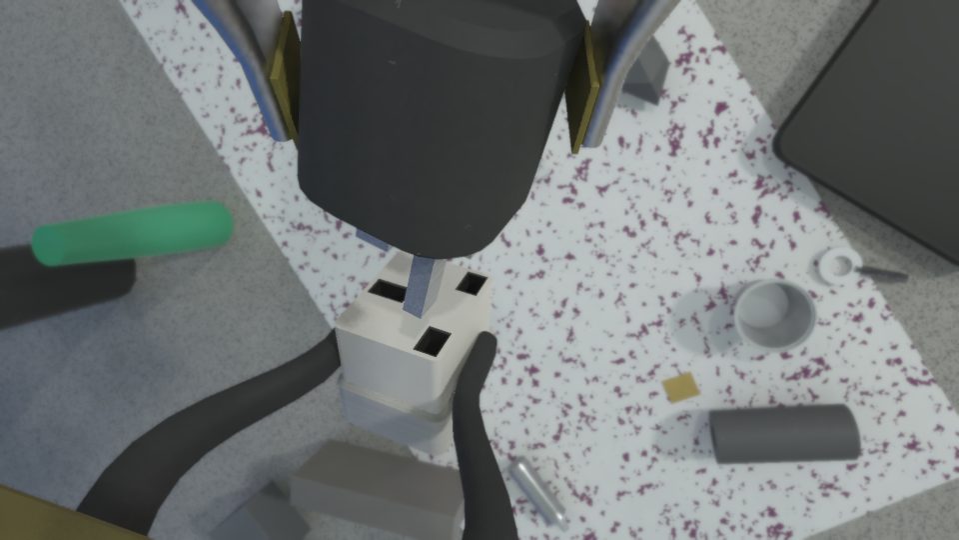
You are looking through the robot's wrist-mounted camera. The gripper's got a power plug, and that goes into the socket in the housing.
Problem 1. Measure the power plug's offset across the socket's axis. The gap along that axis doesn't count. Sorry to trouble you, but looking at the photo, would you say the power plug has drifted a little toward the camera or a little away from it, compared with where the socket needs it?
toward

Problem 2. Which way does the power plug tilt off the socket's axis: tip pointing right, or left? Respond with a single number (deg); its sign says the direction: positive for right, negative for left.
-11

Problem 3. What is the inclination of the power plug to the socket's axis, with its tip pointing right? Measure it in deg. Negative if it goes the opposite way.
-11

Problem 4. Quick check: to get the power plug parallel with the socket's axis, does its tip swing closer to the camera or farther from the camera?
closer

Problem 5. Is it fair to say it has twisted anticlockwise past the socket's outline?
No

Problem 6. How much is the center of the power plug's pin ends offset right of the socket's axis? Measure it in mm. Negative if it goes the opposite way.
-2

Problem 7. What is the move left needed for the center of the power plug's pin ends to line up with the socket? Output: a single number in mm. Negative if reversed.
-2
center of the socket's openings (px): [417, 299]
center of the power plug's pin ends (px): [406, 256]
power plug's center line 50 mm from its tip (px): [453, 15]
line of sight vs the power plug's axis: 50°
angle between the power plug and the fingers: 24°
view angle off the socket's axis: 49°
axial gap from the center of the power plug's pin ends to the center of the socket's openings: 18 mm
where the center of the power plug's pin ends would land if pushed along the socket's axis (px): [409, 318]
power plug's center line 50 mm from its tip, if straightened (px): [392, 2]
